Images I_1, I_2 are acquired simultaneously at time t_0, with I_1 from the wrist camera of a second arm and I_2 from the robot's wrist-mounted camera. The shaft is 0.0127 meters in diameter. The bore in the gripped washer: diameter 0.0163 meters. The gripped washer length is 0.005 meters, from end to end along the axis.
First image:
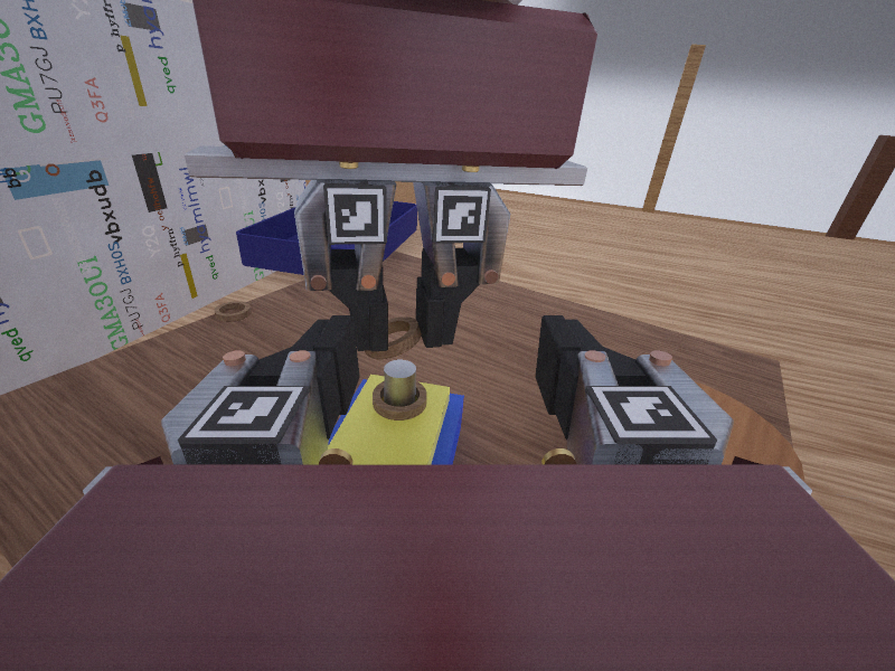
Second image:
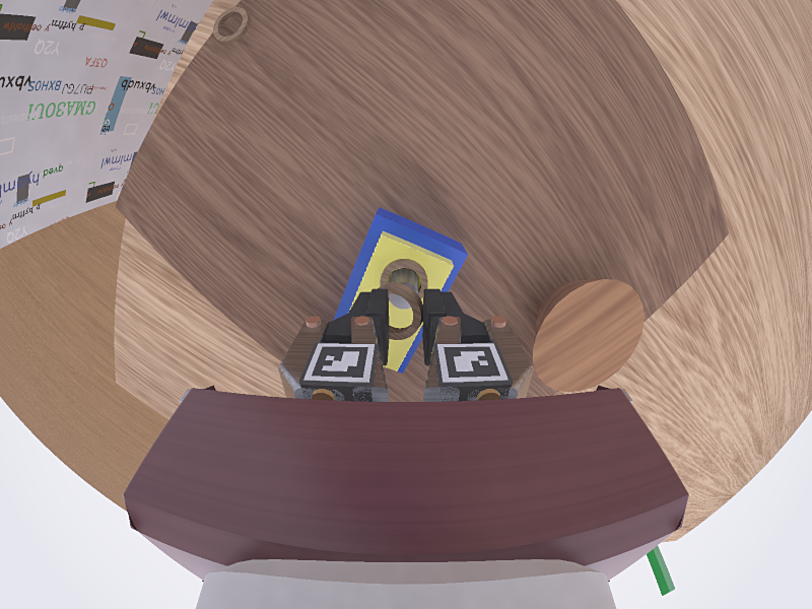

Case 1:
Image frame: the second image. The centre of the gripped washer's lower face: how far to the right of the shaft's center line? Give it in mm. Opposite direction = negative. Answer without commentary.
-2.6
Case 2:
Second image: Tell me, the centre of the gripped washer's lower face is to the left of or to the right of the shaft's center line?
left
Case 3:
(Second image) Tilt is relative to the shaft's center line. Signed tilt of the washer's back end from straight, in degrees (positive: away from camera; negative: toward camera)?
-4°
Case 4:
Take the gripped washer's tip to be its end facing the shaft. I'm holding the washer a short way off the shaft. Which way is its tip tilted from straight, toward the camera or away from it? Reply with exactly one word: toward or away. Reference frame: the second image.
away
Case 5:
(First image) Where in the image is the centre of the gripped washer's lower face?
(393, 342)
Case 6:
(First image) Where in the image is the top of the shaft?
(400, 368)
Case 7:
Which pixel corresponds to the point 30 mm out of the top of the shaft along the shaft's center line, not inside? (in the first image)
(400, 300)
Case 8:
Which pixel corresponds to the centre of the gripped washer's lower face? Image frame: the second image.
(397, 309)
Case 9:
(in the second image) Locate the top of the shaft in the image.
(403, 296)
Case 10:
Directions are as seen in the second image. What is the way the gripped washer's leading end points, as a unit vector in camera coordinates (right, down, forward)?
[0.32, -0.35, 0.88]
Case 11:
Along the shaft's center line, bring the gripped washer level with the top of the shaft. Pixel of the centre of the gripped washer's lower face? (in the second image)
(397, 296)
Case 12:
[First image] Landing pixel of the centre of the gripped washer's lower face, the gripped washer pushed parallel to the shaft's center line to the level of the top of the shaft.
(393, 369)
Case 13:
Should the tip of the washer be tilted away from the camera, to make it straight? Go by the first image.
Yes
